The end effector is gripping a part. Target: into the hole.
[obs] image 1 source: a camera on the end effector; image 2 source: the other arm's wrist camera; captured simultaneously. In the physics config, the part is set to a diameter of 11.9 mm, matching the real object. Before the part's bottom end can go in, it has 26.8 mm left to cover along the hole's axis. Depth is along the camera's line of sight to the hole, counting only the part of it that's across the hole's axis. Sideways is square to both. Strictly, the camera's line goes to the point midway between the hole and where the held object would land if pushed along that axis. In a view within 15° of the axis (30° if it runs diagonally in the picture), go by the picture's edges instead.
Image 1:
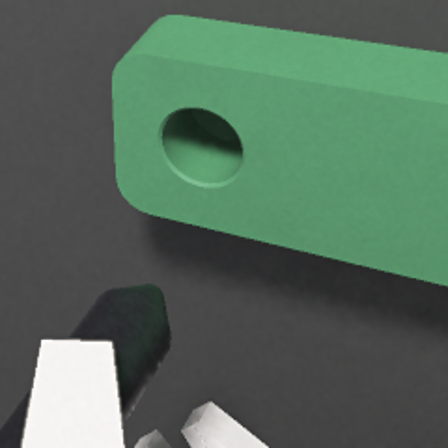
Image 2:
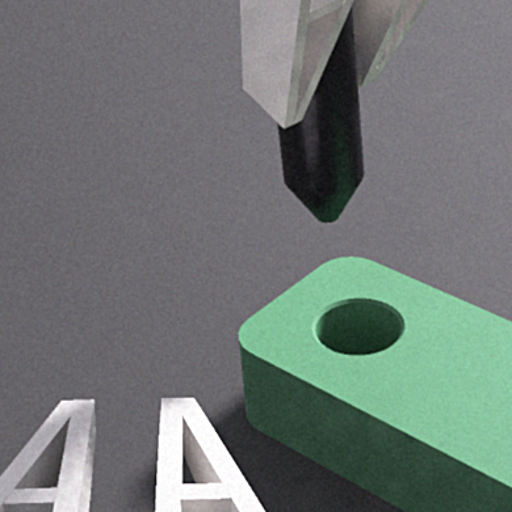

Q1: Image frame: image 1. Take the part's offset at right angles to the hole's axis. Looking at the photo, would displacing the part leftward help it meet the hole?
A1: Yes

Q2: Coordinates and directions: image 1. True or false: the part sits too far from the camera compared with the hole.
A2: True

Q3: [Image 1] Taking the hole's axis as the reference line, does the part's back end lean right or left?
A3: left

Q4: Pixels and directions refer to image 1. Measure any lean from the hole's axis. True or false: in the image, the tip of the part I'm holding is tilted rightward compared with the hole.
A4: True
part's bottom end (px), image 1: (153, 293)
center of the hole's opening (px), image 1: (200, 148)
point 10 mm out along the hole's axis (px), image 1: (180, 180)
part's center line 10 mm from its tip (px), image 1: (123, 338)
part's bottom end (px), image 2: (327, 217)
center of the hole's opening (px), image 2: (358, 325)
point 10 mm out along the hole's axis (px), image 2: (356, 277)
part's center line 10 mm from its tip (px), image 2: (322, 158)
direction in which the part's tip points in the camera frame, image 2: [0.09, 0.85, 0.52]
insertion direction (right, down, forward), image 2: [0.05, 0.83, 0.55]
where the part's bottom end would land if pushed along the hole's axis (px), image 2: (334, 355)
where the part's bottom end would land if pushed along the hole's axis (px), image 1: (210, 192)

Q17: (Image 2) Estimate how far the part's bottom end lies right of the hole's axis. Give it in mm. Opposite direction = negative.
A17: -4.1

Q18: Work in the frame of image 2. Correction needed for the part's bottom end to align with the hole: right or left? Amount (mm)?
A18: 4.1 mm right
